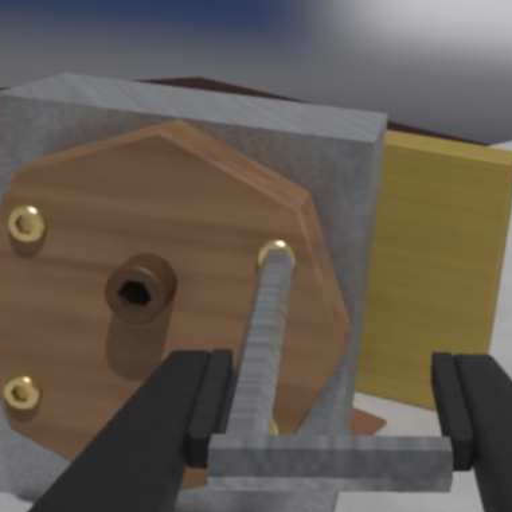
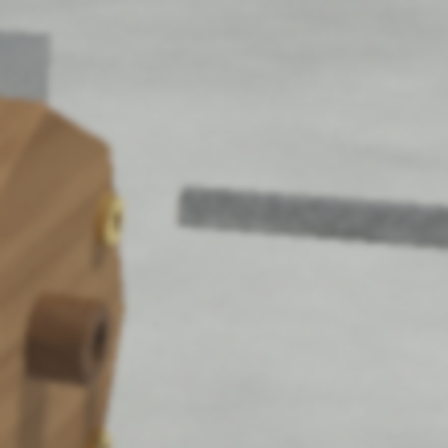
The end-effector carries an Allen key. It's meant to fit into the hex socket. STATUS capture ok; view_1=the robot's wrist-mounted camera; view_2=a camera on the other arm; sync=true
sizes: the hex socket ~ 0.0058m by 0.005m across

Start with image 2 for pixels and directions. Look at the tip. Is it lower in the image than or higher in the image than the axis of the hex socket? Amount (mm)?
higher, 16 mm

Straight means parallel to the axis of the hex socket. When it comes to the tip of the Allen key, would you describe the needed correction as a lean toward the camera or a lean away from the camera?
Away

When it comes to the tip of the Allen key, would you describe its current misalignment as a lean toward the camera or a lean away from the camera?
Toward

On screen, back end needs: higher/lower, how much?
Lower, 2°

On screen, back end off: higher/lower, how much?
Higher, 2°

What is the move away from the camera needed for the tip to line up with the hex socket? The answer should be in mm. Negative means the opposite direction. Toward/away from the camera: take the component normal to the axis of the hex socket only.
-18

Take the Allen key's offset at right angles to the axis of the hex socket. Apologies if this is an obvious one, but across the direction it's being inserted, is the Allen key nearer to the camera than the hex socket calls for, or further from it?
further
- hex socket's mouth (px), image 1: [133, 296]
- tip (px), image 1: [277, 262]
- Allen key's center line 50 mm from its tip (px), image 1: [244, 426]
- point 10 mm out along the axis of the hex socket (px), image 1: [111, 319]
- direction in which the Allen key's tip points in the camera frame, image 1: [-0.02, -0.25, 0.97]
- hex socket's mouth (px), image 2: [99, 344]
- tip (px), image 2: [179, 206]
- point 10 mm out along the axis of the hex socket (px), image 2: [187, 357]
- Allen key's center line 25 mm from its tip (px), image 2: [398, 223]
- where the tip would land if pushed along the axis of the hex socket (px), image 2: [163, 204]
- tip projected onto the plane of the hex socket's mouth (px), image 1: [279, 258]

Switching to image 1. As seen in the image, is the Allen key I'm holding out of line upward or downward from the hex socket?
upward
